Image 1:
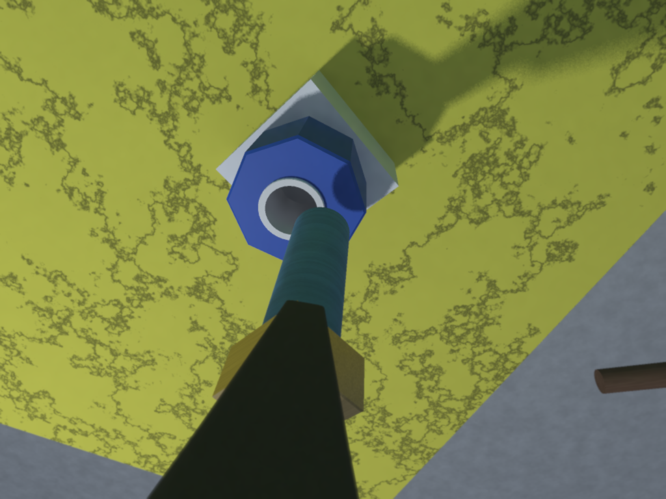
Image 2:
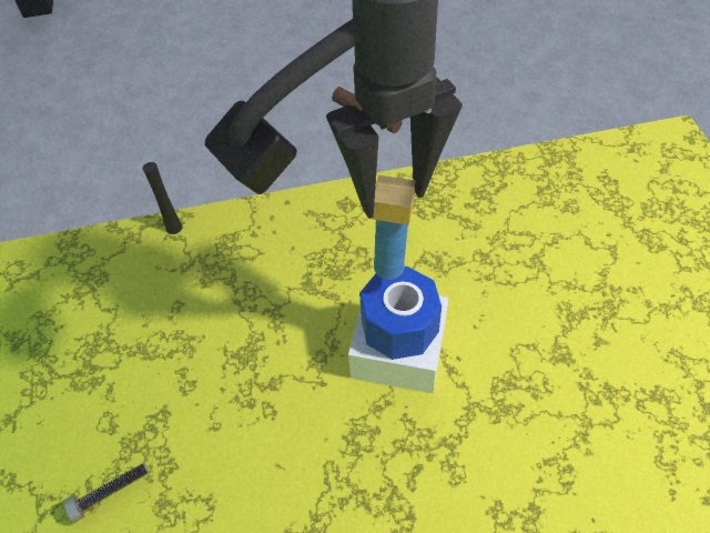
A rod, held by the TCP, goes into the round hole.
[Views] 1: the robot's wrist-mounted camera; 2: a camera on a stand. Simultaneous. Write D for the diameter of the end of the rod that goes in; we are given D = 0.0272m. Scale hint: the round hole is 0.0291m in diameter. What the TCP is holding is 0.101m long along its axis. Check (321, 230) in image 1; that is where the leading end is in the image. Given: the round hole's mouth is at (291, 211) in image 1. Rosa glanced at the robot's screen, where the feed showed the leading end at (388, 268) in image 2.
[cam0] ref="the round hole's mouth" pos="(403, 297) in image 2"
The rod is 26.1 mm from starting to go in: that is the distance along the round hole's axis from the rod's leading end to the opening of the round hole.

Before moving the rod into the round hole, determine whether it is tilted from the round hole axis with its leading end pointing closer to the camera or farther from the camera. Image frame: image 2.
Closer
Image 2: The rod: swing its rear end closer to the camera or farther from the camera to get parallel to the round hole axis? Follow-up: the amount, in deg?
Closer, 2°
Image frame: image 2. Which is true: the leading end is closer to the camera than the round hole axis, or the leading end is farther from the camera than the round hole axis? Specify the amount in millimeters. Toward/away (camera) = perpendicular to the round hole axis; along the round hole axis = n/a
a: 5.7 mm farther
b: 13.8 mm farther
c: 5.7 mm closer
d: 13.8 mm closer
b
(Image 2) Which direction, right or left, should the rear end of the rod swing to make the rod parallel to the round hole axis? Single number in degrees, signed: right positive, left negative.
-3
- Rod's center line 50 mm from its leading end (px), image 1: (309, 294)
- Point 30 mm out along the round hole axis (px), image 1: (281, 236)
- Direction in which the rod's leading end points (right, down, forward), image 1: [0.08, -0.53, 0.84]
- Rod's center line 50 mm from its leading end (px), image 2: (391, 232)
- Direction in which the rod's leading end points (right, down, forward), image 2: [-0.01, 0.62, 0.79]
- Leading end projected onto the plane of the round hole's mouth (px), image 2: (388, 285)
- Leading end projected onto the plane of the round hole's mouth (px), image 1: (326, 208)
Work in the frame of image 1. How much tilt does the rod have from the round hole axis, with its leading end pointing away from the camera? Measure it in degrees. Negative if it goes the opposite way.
-3
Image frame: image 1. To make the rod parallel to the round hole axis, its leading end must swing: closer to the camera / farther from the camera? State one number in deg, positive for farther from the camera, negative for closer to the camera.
+3
